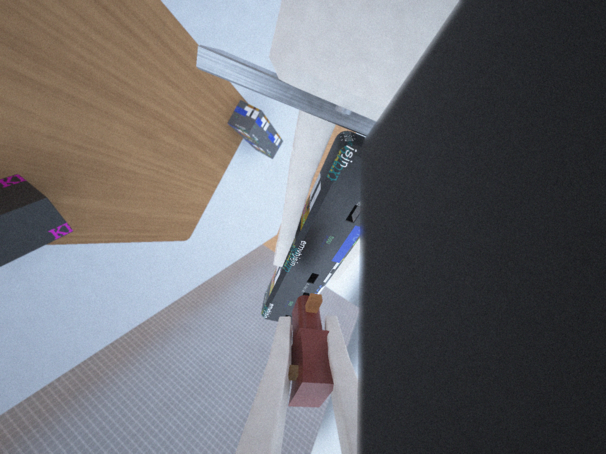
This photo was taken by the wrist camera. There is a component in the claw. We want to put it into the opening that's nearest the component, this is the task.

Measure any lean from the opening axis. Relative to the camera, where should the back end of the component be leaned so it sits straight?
Away from the camera
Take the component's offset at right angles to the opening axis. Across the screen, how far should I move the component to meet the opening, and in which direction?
4.0 mm to the right
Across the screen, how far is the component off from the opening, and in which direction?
4.0 mm to the left
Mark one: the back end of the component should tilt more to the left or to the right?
left
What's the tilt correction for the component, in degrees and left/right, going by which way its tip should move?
5° right
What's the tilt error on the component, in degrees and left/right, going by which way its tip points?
5° left
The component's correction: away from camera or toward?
Toward the camera.
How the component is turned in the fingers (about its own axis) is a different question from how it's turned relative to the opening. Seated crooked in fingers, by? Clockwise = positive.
+17°
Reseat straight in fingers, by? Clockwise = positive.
-17°
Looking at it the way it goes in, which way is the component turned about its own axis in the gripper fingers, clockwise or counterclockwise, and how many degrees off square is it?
17° clockwise
